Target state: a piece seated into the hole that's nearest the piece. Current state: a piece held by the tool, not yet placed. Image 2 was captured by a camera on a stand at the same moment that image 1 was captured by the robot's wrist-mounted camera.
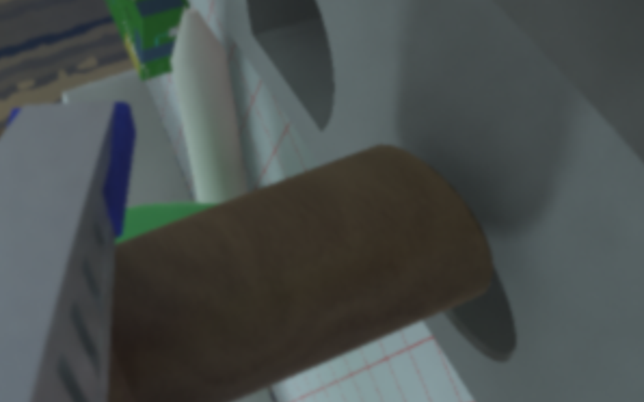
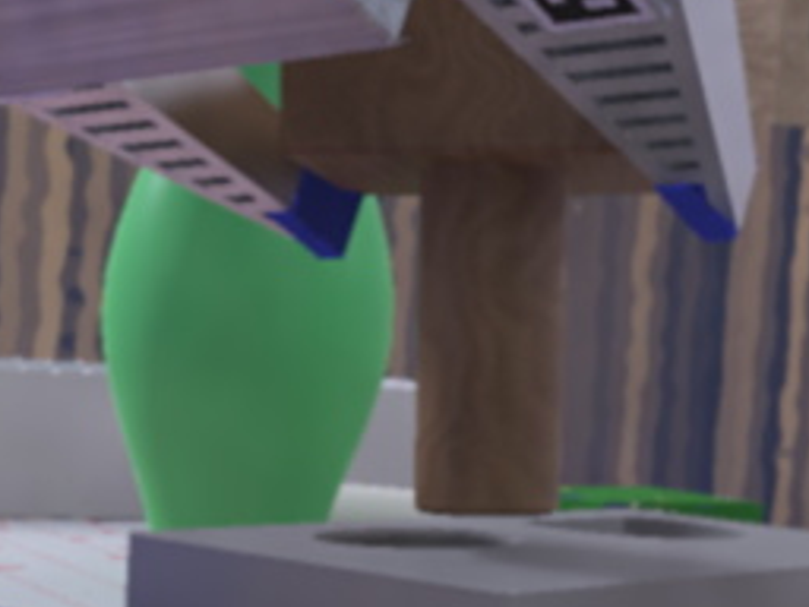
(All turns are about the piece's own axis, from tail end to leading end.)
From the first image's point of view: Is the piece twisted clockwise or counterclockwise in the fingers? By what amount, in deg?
29.6 degrees counterclockwise
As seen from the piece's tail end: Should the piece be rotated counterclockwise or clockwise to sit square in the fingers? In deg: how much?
29.6 degrees clockwise
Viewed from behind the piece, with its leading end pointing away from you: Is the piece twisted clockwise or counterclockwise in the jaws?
Counterclockwise
